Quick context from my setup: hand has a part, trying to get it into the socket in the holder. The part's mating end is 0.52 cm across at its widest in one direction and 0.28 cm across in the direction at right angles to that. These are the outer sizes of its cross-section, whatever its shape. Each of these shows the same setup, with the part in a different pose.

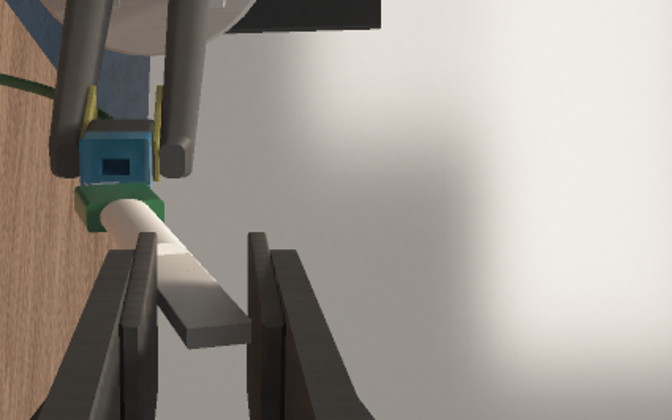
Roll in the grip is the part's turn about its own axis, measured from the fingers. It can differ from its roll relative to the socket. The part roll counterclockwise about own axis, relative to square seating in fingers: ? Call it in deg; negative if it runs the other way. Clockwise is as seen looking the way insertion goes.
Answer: 0
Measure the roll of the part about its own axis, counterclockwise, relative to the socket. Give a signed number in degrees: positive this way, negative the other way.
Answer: 0
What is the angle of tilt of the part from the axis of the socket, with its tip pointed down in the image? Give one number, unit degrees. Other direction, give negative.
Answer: +1
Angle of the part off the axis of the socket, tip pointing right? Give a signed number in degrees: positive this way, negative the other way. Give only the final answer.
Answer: -15

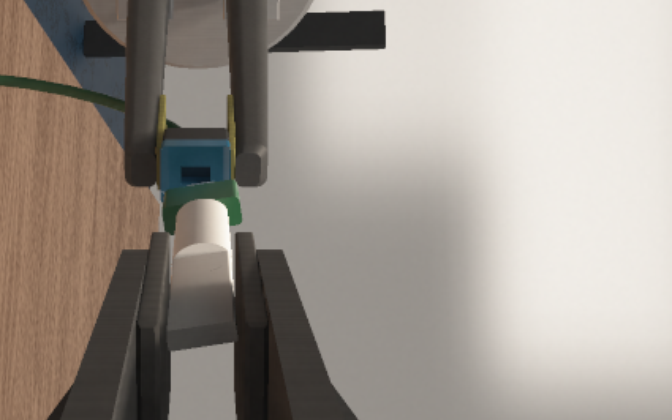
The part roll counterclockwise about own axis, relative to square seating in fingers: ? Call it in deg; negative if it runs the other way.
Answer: +9
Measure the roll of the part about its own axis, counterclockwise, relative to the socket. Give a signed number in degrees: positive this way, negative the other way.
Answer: +9
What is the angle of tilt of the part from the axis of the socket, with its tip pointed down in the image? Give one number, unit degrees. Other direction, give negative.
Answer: 0
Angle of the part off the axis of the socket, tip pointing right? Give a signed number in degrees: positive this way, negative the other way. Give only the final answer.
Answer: 0

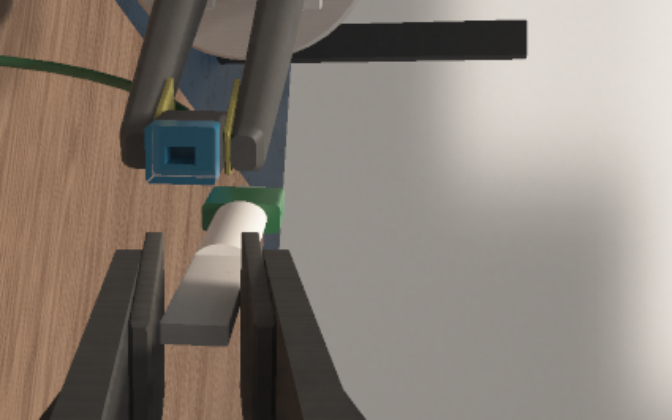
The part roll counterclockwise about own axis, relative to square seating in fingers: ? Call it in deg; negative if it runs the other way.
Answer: 0
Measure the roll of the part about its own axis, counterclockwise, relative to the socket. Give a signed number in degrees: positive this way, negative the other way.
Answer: 0
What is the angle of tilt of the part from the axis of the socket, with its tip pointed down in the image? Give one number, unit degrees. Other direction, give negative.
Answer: 0
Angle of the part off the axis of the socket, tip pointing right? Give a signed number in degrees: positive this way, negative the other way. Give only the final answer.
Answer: 0

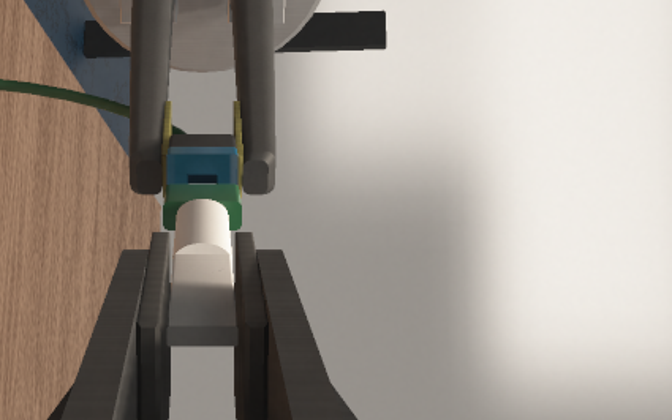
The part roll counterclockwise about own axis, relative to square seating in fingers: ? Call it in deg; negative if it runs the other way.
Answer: 0
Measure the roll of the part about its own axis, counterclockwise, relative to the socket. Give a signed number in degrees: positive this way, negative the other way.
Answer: 0
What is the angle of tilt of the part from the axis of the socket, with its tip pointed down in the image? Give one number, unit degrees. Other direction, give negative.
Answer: 0
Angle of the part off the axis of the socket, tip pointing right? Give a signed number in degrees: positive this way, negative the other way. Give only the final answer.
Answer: 0

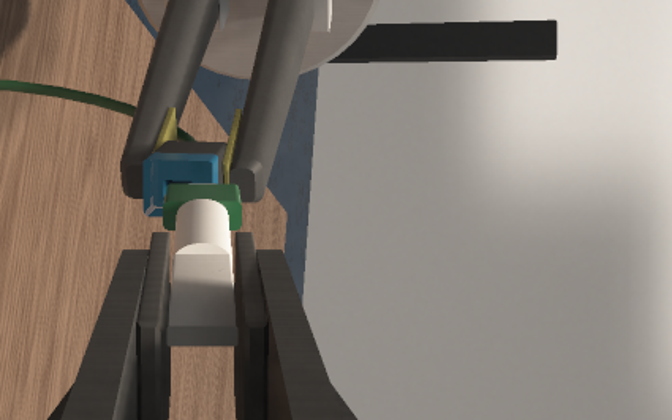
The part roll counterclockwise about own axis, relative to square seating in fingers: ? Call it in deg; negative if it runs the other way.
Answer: 0
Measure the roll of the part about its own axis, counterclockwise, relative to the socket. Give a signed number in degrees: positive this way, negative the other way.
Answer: 0
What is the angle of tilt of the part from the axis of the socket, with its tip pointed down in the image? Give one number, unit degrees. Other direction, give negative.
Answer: 0
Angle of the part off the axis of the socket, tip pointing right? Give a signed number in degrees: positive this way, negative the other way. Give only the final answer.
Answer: -9

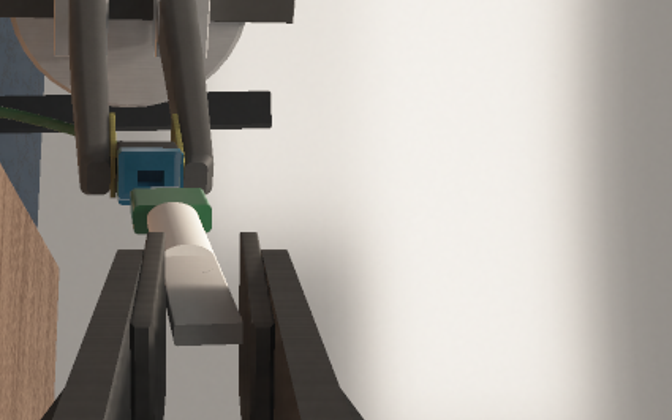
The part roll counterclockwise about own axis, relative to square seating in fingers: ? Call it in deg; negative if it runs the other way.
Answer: 0
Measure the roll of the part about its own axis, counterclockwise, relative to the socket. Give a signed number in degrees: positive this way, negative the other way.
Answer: +1
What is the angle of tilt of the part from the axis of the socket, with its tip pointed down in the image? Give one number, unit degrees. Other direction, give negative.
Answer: -4
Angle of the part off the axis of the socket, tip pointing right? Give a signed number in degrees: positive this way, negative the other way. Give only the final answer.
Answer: 0
